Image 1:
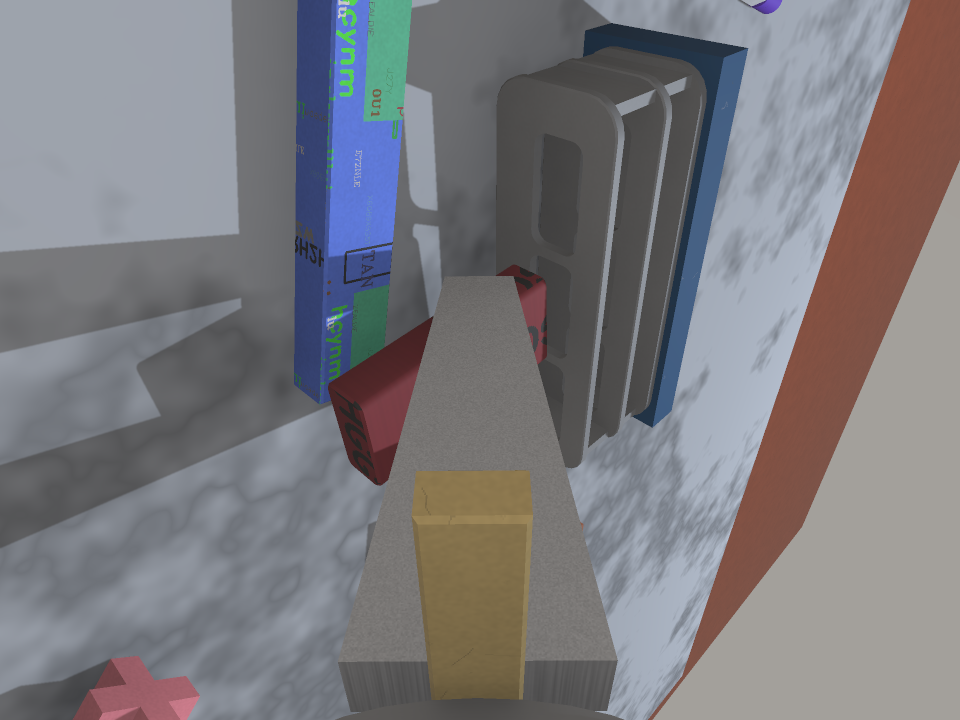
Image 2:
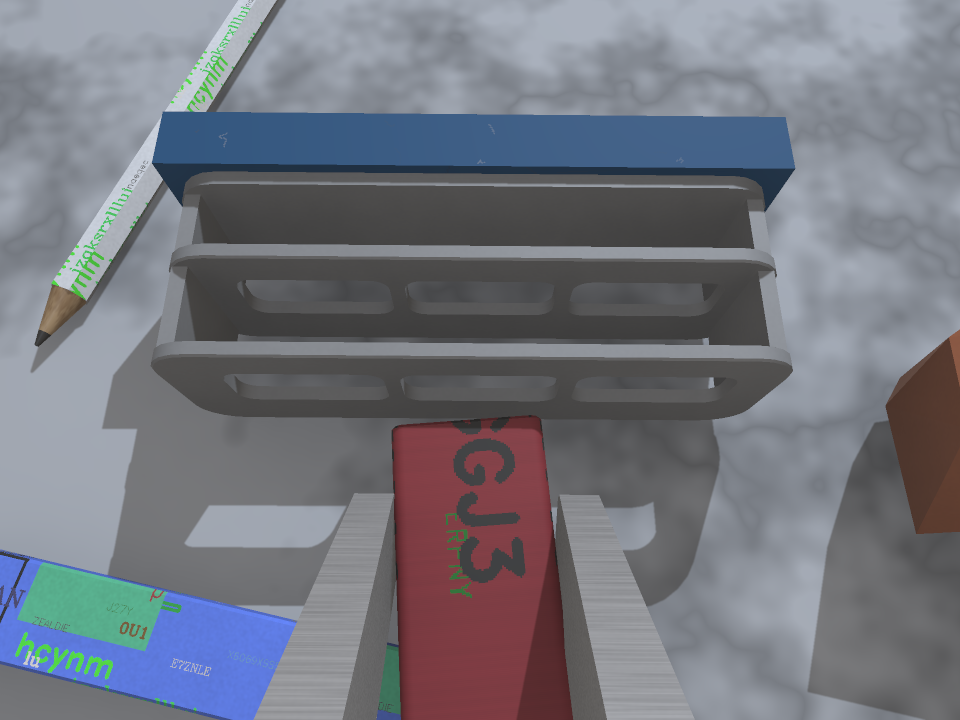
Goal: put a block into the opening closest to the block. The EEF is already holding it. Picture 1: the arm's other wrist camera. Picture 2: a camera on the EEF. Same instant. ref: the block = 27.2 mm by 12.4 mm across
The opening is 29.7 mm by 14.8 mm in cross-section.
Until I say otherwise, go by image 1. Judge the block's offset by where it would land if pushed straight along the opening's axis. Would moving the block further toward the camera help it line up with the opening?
No

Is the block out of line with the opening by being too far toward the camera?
Yes

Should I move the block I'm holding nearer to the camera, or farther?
I should move it farther.

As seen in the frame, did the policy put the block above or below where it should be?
Above

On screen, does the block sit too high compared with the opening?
Yes

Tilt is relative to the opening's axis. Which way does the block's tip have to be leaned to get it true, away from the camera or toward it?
Away

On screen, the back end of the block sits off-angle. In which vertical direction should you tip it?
Up

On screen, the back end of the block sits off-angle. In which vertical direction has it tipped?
Down
